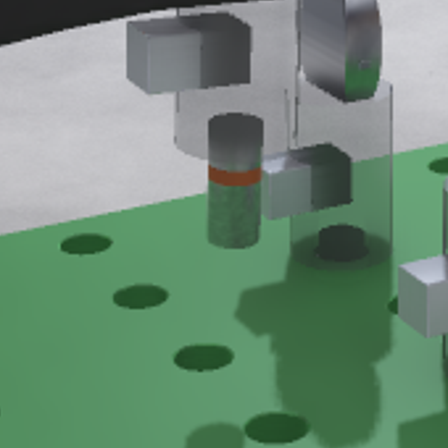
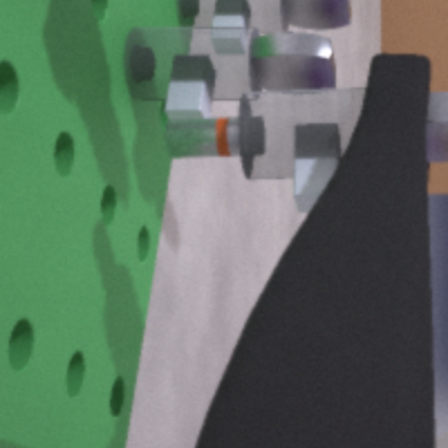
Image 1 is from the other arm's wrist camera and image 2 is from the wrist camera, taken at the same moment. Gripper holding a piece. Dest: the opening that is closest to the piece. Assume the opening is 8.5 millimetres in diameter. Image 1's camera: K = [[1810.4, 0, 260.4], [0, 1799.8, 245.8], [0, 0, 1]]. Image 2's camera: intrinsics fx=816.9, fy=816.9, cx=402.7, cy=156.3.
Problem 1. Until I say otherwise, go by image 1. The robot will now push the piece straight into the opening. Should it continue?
Not yet. Tilt the piece's back end 4° to the left, pivoting on its leading end. Shift the piece 5.0 mm to the left. Then slide it straight in.
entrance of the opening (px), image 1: [203, 356]
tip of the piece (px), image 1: [233, 239]
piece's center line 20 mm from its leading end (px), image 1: [236, 103]
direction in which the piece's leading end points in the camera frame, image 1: [-0.03, 0.92, 0.39]
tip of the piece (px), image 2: [170, 139]
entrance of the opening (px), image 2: [65, 154]
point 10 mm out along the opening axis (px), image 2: [118, 155]
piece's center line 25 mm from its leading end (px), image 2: [302, 133]
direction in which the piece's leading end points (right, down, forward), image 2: [-1.00, 0.04, -0.01]
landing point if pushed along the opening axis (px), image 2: [74, 138]
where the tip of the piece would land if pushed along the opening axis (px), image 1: [237, 355]
